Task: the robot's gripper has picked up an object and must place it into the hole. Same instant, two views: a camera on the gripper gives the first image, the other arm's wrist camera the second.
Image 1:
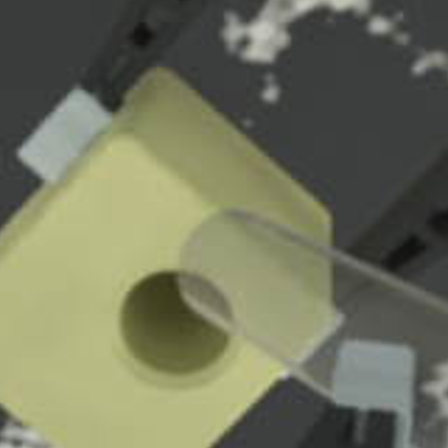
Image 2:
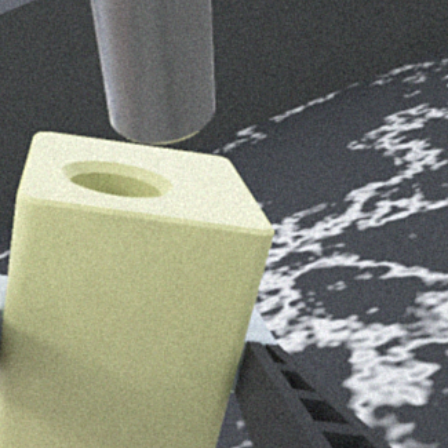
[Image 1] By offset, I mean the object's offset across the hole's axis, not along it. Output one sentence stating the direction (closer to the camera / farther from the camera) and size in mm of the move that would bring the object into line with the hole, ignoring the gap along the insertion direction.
Move it 19.1 mm farther from the camera.

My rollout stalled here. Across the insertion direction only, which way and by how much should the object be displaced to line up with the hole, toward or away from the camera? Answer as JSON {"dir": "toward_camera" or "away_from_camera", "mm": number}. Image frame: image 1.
{"dir": "away_from_camera", "mm": 19.1}

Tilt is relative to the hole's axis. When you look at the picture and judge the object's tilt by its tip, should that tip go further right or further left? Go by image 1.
The tip should go further right.

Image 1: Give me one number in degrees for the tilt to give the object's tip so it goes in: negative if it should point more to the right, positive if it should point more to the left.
-25°

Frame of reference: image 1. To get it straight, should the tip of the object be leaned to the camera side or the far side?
Lean it 11° to the camera side.
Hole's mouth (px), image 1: [175, 327]
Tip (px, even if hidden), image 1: [228, 264]
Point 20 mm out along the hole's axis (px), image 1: [162, 374]
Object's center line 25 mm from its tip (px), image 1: [302, 304]
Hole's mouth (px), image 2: [117, 178]
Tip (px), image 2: [162, 116]
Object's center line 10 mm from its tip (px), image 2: [157, 62]
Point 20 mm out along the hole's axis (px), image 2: [134, 78]
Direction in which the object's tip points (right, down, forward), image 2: [0.17, 0.69, 0.70]
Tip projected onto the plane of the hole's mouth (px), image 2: [143, 213]
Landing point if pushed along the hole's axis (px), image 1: [235, 229]

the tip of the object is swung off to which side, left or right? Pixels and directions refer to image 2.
right

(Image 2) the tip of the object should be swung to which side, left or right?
left
